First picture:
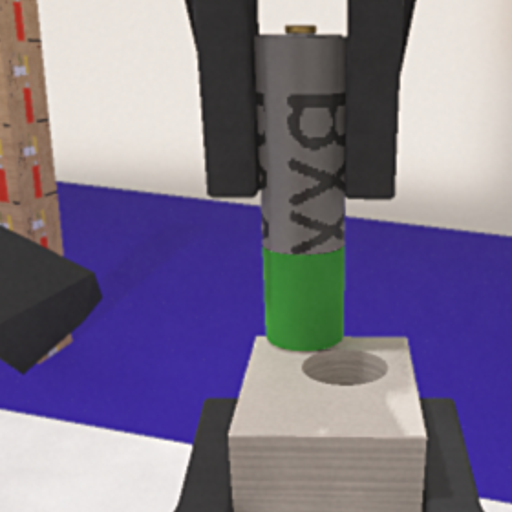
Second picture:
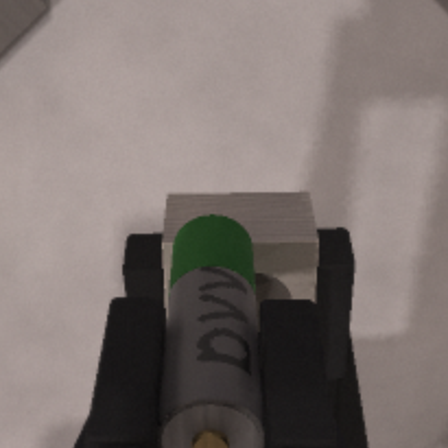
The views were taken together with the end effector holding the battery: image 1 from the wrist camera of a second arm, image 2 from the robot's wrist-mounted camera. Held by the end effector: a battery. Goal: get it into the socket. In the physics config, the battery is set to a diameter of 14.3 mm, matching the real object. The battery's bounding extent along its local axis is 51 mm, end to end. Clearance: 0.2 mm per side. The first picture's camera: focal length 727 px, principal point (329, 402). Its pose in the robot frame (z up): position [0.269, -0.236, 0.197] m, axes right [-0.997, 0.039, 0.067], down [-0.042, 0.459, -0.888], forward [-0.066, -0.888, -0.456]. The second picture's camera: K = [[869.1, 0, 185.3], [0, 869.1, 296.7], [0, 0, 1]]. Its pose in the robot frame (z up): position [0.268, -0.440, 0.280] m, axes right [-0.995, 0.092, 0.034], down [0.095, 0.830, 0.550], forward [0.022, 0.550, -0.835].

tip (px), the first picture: (304, 337)
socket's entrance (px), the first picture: (344, 366)
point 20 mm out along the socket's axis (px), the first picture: (346, 250)
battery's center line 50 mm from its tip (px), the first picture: (300, 33)
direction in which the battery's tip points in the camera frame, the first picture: [0.00, 0.89, 0.46]
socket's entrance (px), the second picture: (253, 305)
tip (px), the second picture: (212, 248)
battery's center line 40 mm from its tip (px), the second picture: (211, 392)
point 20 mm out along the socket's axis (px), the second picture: (257, 372)
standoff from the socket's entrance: 0.1 mm
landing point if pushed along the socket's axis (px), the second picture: (212, 248)
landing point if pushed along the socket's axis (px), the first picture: (304, 338)
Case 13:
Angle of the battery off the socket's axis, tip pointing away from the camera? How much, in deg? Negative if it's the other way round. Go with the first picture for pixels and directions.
0
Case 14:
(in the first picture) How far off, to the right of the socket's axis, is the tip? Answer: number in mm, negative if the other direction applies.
-7.1
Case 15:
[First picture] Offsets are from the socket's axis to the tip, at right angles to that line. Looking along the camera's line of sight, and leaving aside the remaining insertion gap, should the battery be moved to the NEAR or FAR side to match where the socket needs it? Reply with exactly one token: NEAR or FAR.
NEAR
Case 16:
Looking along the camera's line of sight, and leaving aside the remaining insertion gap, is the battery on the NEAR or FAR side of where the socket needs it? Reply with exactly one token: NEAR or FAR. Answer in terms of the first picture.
FAR
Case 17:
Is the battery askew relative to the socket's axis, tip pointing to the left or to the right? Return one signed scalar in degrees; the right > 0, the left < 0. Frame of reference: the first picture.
0
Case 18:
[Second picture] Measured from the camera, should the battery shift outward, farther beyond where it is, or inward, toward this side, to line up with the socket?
Outward
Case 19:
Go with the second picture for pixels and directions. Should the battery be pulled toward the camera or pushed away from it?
pushed
